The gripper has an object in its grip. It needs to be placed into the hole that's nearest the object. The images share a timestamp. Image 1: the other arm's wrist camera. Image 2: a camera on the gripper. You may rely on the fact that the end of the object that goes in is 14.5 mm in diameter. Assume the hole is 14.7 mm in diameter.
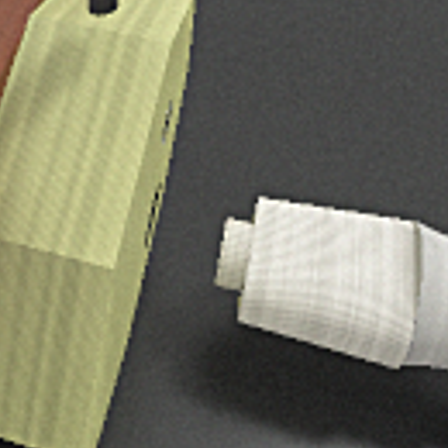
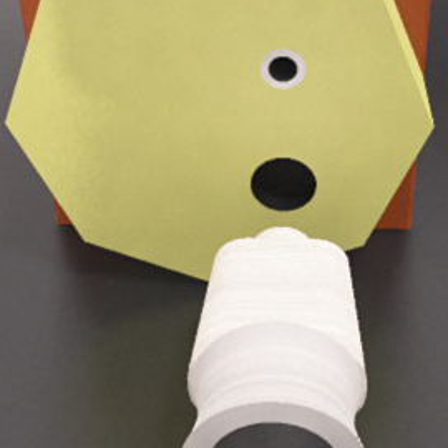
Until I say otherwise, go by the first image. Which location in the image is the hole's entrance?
(152, 215)
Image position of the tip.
(221, 251)
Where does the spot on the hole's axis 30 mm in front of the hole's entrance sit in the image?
(293, 251)
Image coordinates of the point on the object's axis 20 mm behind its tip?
(316, 272)
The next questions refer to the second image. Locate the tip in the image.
(281, 253)
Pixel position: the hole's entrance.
(283, 184)
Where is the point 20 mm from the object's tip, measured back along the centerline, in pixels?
(279, 318)
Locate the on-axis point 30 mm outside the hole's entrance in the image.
(280, 276)
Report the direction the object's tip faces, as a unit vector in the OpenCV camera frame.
[0.04, -0.49, 0.87]
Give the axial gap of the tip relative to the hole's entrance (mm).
15.8
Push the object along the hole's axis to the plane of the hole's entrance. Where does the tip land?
(283, 207)
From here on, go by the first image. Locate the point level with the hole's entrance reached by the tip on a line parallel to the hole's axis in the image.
(149, 233)
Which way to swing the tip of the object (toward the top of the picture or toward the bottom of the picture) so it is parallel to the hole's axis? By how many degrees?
2 degrees up
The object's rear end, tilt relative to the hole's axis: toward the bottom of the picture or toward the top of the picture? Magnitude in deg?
2 degrees up
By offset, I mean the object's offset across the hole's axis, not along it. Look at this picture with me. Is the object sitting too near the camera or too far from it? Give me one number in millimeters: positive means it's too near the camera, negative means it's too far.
-5.1 mm
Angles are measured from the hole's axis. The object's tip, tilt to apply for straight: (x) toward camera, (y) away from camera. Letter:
x
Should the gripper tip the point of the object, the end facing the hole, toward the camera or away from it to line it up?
Toward the camera
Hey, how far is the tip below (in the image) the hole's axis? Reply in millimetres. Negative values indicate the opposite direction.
3.8
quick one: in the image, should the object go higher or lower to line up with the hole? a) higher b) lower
a
